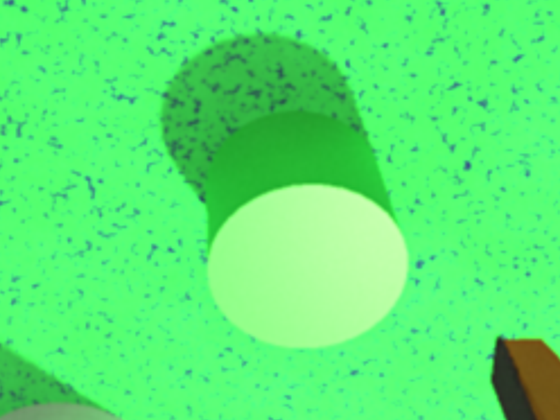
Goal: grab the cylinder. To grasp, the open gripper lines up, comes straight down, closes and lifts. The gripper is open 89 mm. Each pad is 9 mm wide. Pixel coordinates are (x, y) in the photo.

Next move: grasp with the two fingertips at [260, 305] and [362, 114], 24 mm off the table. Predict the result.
It's held firmly, and lifts cleanly.
